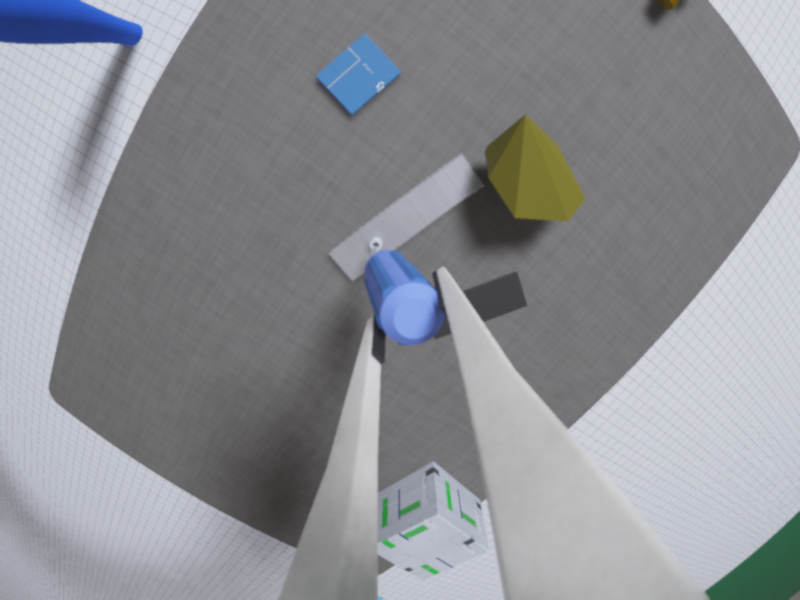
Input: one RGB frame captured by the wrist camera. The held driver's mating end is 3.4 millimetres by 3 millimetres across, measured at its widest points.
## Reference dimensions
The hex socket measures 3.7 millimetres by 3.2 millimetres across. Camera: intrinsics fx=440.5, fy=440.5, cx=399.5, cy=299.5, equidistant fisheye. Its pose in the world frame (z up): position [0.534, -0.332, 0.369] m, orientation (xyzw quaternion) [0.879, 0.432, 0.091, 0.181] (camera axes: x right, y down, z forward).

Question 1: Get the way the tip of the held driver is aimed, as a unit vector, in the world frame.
[0.01, -0.20, -0.98]

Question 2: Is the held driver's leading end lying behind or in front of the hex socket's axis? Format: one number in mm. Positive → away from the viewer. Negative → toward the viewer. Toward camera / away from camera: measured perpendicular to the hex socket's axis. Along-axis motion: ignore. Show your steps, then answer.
Tip at (374, 250), hex socket at (375, 245)
Gap along the axis ≈ 8.1 mm
Pushed straight in, it lands at (375, 246)
Its miss has a component of 0.9 px away from the viewer
Scale that way ≈ 1.93 px/mm
Offset = 0.9 / 1.93 = 0.5 mm
Answer: 0.5

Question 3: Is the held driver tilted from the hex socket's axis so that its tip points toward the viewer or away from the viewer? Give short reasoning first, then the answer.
Tip at (374, 250)
50 mm back along its center line: (387, 273)
If it were straight, that would be at (367, 290)
The difference has a component of 19.7 px toward the viewer
At about 2.52 px/mm, that's 19.7 / 2.52 = 7.8 mm
Its rear end leans asin(7.8 / 50) = 9° that way, so its tip points away from the viewer
Answer: Away

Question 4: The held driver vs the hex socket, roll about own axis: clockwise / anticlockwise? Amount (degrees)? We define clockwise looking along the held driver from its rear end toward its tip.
Hard to tell from this view: probably between 26° clockwise and 9° anticlockwise. A closer look or another angle would help.

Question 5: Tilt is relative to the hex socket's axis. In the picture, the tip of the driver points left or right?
left

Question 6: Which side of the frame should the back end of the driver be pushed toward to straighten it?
Left

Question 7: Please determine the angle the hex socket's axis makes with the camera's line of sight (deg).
17°

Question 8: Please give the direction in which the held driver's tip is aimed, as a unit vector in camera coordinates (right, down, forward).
[-0.16, -0.27, 0.95]

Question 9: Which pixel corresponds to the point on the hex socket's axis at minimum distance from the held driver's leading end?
(374, 250)

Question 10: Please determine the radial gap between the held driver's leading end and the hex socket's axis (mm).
0.6 mm
